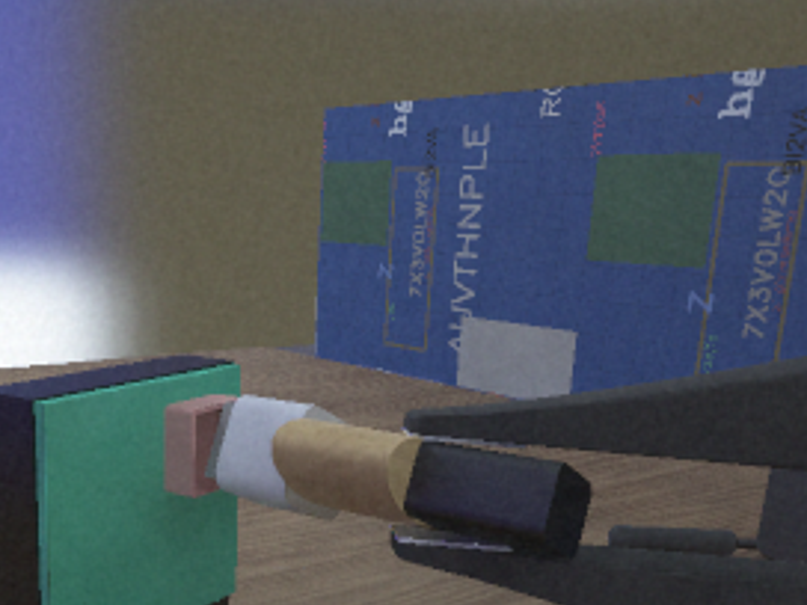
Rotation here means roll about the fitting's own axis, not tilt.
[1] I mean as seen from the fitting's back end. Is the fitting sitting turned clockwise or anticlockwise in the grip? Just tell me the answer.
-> Clockwise
